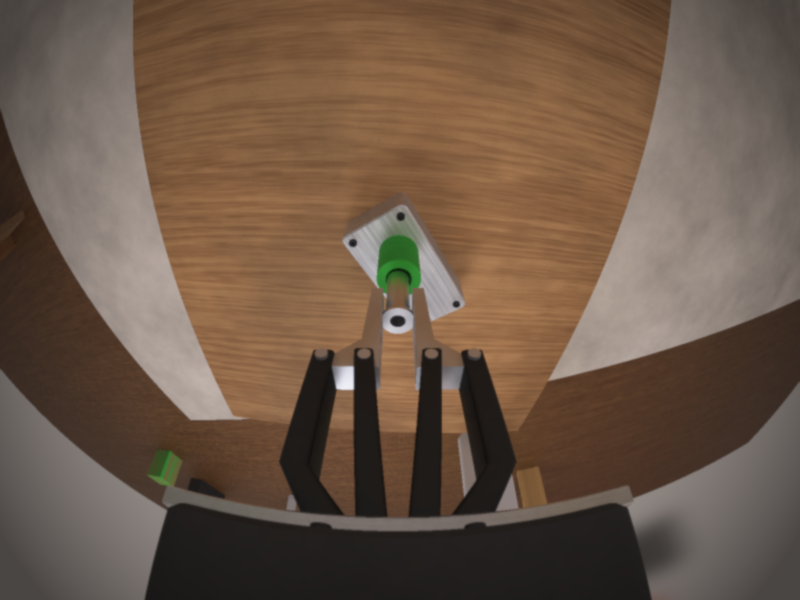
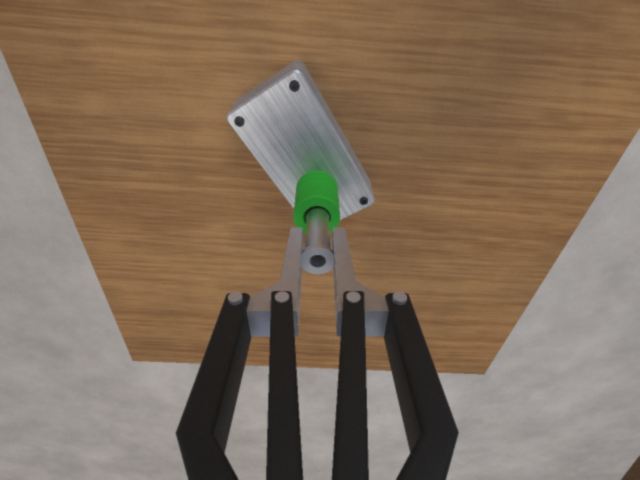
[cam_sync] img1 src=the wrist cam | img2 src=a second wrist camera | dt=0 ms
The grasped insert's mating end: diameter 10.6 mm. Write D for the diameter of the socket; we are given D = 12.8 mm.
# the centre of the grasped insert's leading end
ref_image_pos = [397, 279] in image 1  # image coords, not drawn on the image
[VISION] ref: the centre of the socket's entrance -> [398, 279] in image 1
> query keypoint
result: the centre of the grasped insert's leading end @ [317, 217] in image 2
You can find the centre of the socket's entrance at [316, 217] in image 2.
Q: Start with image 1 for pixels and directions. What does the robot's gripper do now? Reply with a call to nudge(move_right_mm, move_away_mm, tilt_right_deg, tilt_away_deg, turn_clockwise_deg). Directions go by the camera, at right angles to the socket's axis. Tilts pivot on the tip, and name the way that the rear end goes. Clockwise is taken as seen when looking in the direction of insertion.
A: nudge(0.4, -0.1, 0, 0, 0)

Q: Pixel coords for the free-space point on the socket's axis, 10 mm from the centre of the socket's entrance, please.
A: [398, 291]

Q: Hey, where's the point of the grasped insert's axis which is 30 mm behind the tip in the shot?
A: [397, 319]

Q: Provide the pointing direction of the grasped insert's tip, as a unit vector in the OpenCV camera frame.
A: [0.00, -0.61, 0.79]

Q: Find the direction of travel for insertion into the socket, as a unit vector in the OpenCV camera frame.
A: [0.00, -0.61, 0.79]

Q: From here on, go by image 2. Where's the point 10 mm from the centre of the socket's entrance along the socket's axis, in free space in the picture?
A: [316, 230]

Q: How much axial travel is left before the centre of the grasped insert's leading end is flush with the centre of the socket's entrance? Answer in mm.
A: 0.2 mm

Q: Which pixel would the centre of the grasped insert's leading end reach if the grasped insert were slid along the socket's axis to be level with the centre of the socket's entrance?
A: [317, 217]

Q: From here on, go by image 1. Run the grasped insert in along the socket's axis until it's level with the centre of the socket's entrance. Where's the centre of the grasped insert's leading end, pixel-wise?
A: [397, 279]
